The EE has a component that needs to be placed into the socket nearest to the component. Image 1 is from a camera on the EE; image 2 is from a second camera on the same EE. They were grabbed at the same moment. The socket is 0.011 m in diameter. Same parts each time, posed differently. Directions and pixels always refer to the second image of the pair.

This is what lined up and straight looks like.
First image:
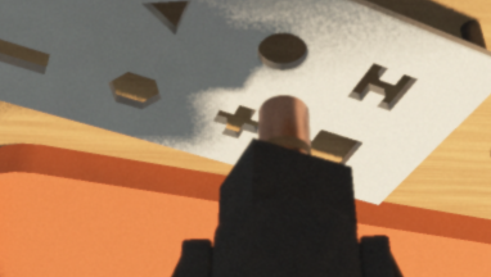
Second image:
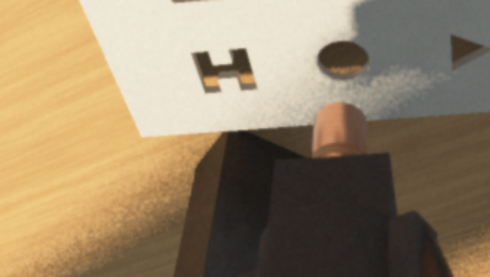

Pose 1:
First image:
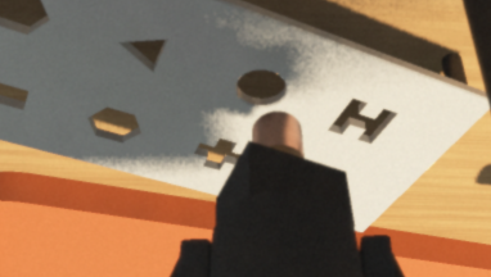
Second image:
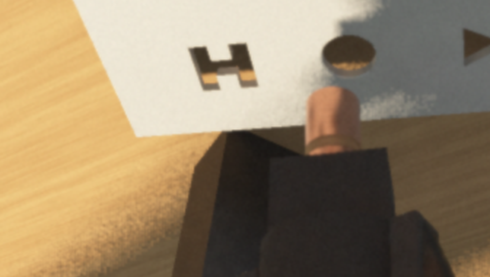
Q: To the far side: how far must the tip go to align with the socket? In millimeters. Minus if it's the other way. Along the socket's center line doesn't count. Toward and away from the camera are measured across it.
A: -1.6
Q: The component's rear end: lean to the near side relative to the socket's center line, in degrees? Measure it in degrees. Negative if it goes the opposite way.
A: -9
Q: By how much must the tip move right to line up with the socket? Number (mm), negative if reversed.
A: 2.8
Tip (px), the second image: (332, 102)

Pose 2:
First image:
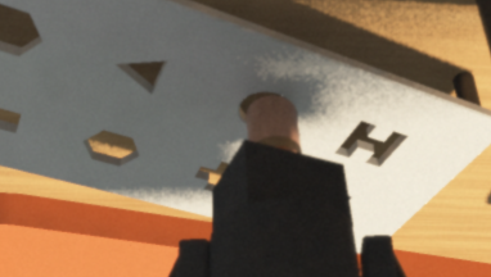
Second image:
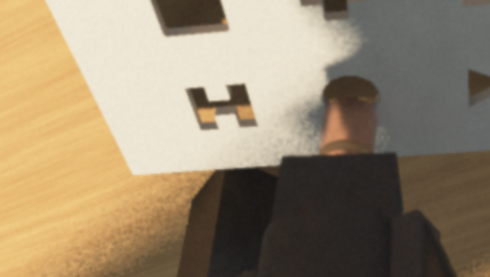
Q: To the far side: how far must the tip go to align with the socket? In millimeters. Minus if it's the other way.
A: -2.5
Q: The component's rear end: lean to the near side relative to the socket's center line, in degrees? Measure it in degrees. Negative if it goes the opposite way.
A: -2
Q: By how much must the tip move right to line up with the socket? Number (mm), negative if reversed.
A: -0.1
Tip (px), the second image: (350, 115)

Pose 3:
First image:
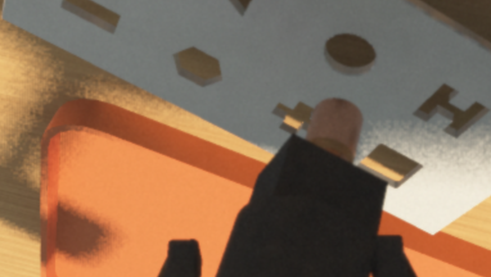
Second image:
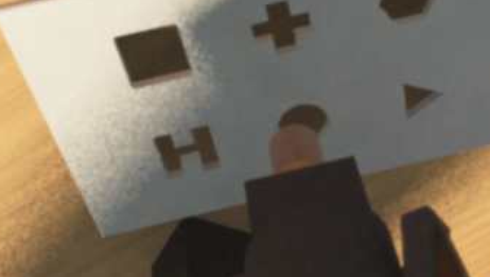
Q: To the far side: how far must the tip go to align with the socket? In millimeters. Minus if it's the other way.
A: 5.1
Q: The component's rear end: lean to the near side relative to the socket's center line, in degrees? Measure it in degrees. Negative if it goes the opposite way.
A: 0
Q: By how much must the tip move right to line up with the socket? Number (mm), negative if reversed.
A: 2.9
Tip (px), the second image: (293, 144)

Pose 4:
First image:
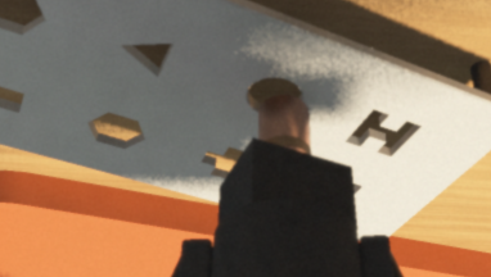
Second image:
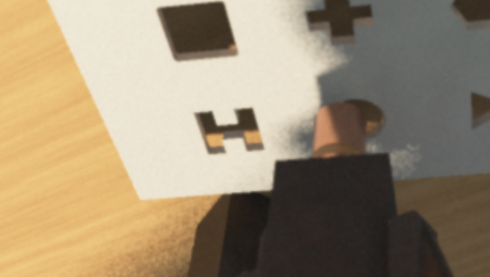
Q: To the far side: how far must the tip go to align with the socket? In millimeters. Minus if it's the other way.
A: 1.3
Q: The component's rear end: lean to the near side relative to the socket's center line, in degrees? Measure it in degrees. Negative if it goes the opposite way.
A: -2
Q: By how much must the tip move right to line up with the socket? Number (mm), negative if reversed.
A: 3.0
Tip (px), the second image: (340, 120)
